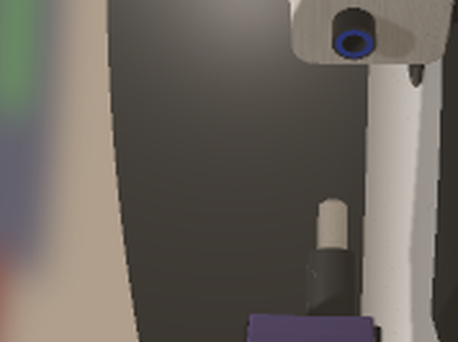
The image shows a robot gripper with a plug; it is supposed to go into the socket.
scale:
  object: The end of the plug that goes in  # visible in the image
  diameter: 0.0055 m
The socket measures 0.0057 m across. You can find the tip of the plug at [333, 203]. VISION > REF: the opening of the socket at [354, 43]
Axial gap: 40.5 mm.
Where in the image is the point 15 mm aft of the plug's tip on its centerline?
[331, 275]
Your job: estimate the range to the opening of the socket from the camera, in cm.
14.2 cm
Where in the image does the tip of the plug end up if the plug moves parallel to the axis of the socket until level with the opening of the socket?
[335, 59]
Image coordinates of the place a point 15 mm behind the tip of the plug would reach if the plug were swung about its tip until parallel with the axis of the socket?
[331, 271]
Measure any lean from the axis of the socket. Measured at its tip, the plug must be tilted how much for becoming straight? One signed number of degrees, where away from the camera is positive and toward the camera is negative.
+8°
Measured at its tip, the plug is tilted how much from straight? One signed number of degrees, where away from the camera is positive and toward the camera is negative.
-8°
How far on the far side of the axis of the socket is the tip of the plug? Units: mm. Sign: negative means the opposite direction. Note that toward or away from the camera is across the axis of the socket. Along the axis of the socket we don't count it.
5.2
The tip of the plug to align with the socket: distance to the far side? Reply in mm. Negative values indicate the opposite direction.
-5.2
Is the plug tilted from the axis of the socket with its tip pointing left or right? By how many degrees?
0°
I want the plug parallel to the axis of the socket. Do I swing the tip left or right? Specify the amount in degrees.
0°
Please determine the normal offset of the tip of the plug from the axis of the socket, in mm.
6.8
